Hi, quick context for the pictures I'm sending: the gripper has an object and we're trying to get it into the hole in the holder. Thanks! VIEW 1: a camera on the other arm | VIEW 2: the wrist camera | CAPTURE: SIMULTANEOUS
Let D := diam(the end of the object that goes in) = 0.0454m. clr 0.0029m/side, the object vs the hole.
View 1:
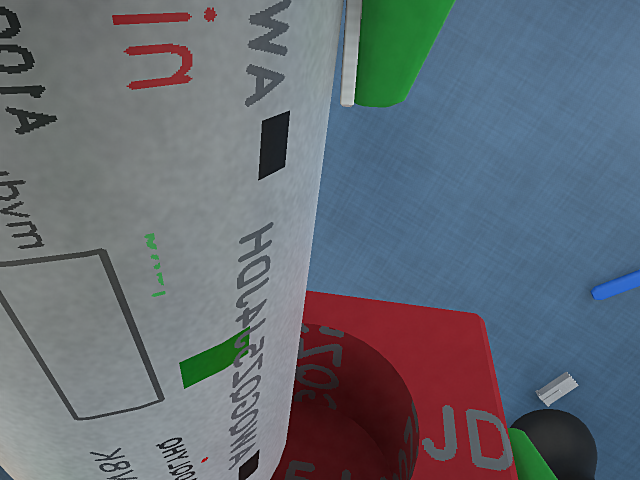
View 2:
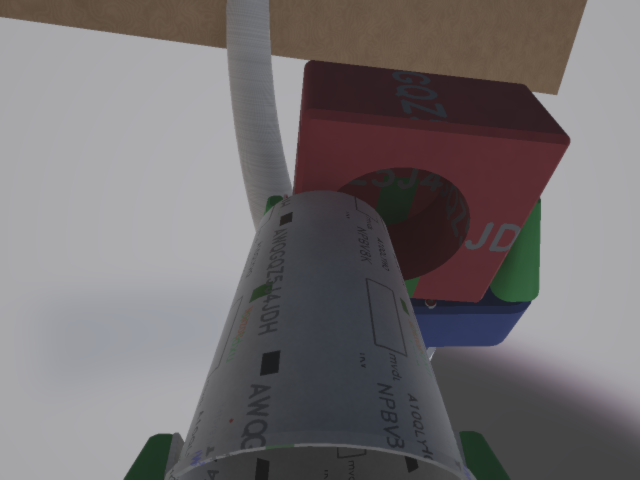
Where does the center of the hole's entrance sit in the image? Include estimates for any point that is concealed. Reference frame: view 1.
(294, 412)

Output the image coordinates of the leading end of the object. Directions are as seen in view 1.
(172, 424)

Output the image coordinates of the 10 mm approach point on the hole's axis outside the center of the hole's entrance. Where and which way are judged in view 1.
(294, 381)

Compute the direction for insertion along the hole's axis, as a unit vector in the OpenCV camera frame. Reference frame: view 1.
[-0.04, 0.82, 0.57]

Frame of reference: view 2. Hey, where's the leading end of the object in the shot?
(322, 245)

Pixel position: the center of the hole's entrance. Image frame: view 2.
(392, 231)

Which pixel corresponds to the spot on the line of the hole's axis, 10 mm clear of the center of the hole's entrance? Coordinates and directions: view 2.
(396, 252)

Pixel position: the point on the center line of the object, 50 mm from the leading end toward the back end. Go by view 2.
(321, 375)

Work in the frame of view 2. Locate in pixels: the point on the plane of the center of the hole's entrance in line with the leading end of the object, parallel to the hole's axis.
(322, 243)

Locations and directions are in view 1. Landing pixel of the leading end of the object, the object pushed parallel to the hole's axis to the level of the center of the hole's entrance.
(173, 427)

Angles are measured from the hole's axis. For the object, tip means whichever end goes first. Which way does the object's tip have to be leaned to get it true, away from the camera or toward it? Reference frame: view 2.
Toward

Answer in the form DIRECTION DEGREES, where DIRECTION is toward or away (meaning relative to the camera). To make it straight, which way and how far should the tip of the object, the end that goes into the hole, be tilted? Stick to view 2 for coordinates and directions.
toward 2

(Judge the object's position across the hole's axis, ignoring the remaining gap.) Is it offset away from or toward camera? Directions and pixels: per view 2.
Away

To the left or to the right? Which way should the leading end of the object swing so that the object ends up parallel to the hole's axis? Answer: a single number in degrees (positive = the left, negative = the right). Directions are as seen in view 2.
1
